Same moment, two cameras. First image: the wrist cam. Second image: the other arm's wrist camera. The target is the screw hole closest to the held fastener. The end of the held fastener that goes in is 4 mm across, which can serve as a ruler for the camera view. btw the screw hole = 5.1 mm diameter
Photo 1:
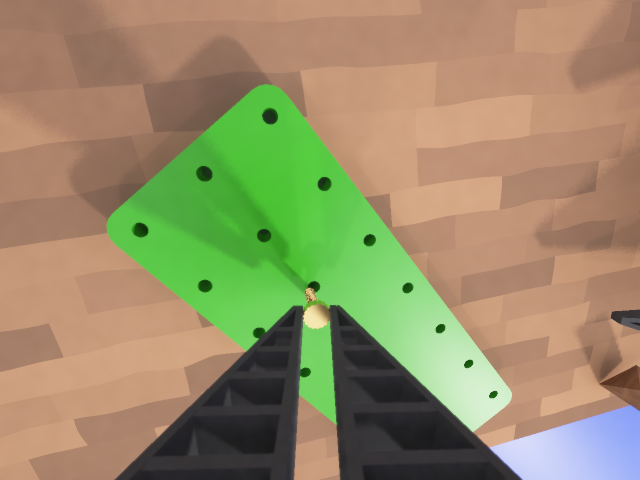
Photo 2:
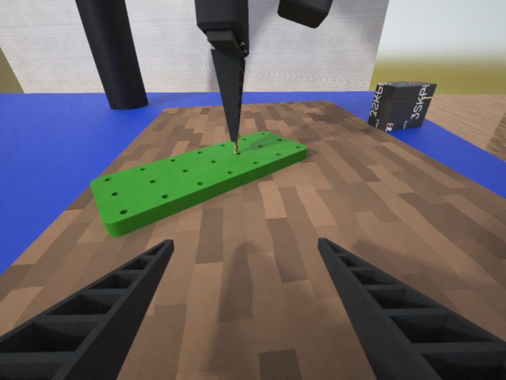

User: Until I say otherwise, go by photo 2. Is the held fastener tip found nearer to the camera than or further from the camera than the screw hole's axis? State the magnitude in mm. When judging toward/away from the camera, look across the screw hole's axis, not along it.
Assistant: Further, 2 mm
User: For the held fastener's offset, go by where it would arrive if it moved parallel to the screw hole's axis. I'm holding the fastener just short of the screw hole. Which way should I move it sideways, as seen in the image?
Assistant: Right.
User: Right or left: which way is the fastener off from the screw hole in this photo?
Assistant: It's off to the left.
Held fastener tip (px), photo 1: (309, 292)
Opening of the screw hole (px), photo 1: (313, 287)
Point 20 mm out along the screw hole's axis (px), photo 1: (323, 313)
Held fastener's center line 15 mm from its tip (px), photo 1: (315, 311)
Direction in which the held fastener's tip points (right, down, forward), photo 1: [-0.20, -0.30, 0.93]
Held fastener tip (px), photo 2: (236, 152)
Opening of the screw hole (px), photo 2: (238, 153)
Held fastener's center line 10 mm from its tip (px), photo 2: (236, 143)
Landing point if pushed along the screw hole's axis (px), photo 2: (236, 152)
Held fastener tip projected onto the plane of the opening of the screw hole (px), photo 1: (309, 292)
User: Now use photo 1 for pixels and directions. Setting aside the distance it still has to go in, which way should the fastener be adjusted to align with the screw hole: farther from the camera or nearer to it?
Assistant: Nearer
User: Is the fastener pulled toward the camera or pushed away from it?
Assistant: pushed
